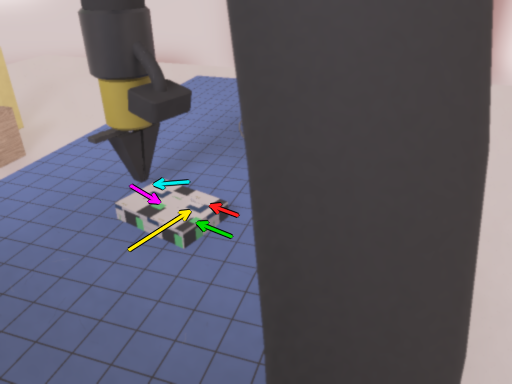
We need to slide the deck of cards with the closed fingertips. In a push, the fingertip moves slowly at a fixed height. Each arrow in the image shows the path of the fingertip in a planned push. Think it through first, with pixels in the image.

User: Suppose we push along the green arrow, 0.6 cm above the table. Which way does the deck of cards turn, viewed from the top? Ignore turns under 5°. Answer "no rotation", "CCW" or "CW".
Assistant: Center of mass: (172, 210)
Path: (231, 236) to (198, 223)
The line of the push goes through the center of mass.
That leaves almost no lever to turn it.
Answer: no rotation
